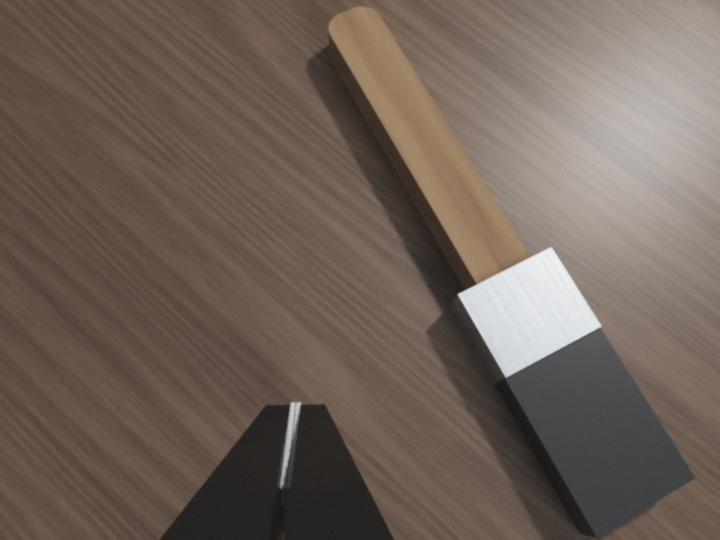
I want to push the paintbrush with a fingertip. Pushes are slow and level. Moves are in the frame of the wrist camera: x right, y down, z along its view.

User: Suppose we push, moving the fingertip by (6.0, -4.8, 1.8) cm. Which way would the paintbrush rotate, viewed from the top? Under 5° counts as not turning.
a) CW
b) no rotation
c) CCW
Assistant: b

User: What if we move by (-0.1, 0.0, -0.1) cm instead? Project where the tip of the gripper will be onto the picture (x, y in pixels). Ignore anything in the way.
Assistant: (291, 422)
